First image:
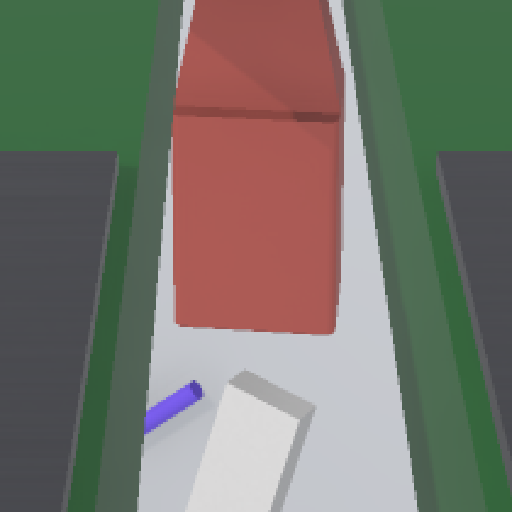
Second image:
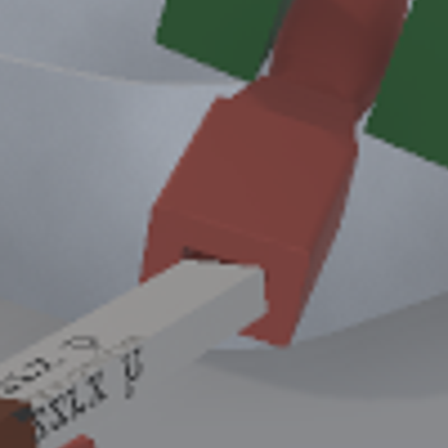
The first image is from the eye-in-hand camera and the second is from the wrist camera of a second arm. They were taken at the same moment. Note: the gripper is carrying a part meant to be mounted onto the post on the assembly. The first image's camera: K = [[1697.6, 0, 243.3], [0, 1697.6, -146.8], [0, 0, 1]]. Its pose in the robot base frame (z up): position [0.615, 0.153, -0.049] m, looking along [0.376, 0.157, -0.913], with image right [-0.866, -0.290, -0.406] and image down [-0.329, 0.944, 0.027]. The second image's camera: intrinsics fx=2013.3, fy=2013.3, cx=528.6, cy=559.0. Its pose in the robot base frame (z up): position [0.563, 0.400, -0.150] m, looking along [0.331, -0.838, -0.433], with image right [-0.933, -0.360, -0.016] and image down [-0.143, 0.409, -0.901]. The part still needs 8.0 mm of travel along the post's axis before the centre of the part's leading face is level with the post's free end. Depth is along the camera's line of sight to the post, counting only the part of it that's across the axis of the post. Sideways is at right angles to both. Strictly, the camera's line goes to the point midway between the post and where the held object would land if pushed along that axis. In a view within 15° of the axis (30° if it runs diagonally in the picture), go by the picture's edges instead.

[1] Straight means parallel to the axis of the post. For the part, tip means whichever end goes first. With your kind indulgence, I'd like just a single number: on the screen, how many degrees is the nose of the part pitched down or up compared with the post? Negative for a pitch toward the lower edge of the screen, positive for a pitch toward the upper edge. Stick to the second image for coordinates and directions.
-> -18°
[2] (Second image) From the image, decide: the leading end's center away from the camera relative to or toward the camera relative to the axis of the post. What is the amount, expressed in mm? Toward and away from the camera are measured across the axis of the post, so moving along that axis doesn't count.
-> Away, 5.5 mm
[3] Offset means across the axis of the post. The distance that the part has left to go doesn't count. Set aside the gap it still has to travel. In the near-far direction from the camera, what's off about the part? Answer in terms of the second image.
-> It's too far from the camera.
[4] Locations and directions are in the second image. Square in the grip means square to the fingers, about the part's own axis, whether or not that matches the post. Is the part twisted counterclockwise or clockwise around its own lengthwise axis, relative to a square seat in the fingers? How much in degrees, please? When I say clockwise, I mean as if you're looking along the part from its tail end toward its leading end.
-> Clockwise, 6°
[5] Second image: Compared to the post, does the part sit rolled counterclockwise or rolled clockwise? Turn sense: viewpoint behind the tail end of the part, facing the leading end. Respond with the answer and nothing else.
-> Counterclockwise
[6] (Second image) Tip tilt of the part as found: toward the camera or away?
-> As found, the tip is tilted 3° toward the camera.
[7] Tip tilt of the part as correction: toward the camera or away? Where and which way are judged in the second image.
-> As correction, the tip should be tilted 3° away from the camera.
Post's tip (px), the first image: (271, 394)
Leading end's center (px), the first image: (259, 299)
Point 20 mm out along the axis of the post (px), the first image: (328, 220)
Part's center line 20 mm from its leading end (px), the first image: (260, 128)
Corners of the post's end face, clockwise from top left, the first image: (226, 382), (244, 369), (316, 405), (299, 420)
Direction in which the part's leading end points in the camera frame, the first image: [0.00, 0.96, 0.29]
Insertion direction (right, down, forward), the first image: [-0.29, 0.94, 0.16]
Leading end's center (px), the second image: (221, 278)
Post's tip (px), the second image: (225, 286)
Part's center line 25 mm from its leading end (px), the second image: (279, 161)
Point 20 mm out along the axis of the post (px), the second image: (316, 231)
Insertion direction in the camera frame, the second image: [-0.36, 0.41, -0.84]
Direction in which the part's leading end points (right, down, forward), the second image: [-0.15, 0.63, -0.76]
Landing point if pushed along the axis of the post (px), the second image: (182, 302)
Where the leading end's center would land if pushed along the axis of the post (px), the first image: (238, 366)
